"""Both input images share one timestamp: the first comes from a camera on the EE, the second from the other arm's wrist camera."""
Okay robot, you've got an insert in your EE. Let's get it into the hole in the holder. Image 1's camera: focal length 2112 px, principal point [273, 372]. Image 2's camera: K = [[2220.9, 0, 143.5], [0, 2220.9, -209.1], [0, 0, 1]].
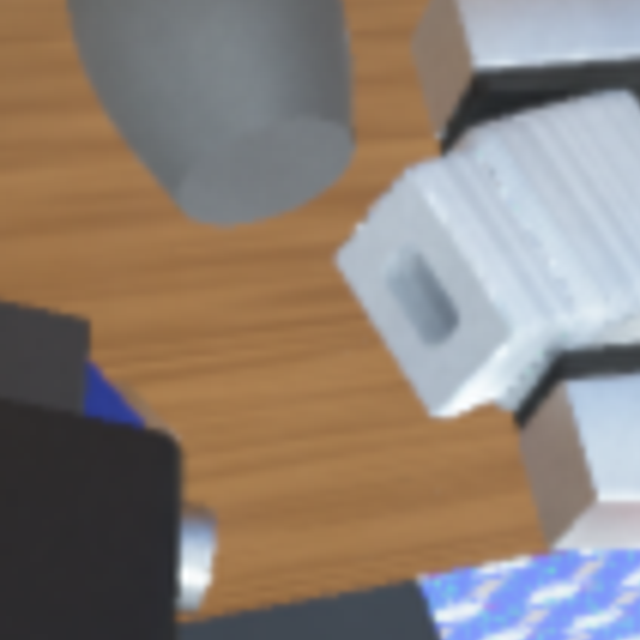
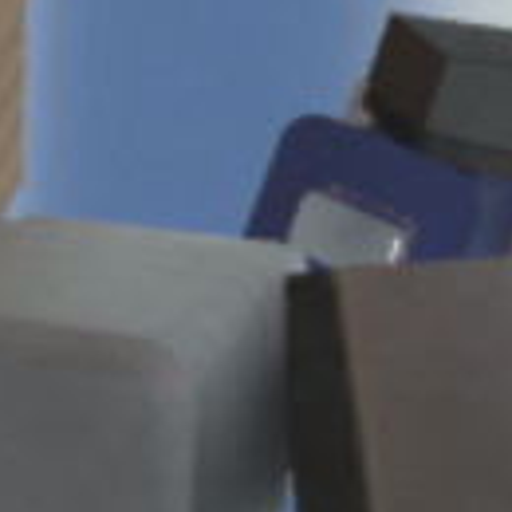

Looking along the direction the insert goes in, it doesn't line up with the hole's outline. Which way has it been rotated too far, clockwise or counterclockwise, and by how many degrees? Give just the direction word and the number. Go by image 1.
counterclockwise 17
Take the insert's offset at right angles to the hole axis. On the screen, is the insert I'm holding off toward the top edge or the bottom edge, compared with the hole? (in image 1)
bottom
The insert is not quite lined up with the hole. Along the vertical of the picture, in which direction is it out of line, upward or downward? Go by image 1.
Downward
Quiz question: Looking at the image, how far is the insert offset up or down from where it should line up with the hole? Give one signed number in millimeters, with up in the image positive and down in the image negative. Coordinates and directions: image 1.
-3 mm
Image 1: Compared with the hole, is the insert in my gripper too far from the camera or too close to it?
It's too close to the camera.
